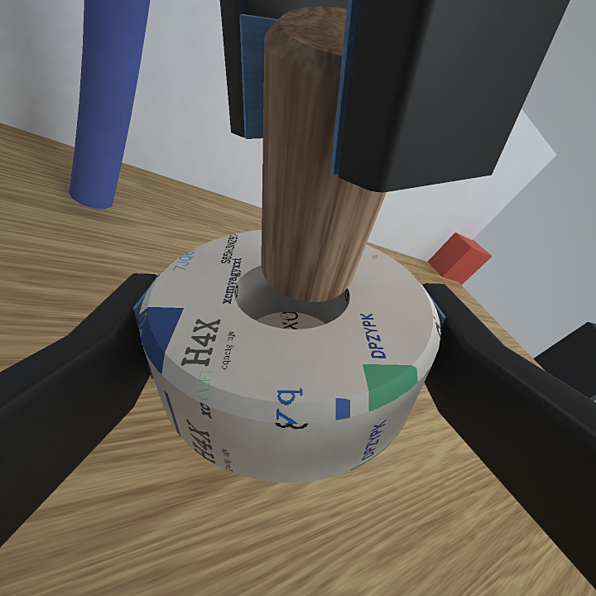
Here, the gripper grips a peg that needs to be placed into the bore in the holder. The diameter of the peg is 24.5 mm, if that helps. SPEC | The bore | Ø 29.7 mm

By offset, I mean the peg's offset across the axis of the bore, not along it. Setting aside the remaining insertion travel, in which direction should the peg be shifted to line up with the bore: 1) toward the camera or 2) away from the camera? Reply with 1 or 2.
1

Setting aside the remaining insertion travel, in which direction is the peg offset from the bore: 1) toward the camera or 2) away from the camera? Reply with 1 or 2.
2

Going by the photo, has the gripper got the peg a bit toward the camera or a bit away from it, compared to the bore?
A bit away from the camera, 5.8 mm.

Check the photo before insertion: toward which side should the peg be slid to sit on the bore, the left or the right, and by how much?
The left, 3.4 mm

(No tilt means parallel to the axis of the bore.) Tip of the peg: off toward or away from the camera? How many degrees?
Away, 18°

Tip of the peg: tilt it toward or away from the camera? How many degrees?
Toward, 18°

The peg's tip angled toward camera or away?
away

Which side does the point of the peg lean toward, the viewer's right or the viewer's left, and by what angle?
The viewer's left, 4°

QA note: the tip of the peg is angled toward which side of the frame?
Left
